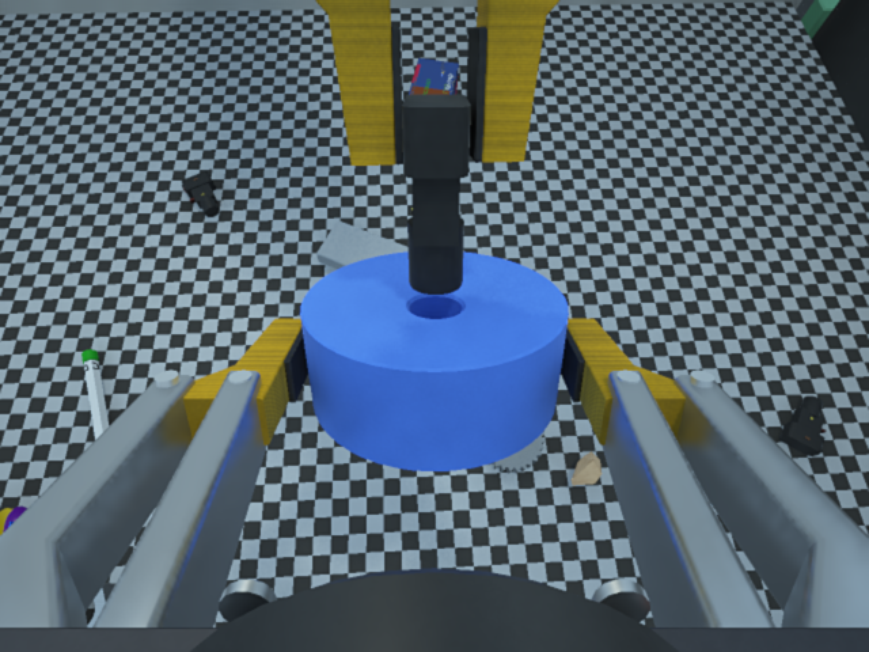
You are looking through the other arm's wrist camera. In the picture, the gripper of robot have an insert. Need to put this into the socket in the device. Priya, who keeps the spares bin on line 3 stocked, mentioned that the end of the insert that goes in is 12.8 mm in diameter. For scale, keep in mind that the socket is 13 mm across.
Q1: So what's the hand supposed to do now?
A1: It's lined up and straight, so push it straight in.
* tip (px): [435, 284]
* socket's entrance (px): [435, 305]
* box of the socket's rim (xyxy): [409, 293, 462, 317]
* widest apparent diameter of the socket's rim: 53 px
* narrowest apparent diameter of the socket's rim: 24 px
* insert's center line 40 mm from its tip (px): [436, 102]
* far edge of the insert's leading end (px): [435, 273]
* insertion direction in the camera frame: [0.00, 0.88, 0.48]
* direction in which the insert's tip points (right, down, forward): [0.00, 0.88, 0.48]
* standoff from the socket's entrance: 5.6 mm
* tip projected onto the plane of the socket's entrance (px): [435, 305]
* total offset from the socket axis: 0.0 mm
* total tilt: 0.0°
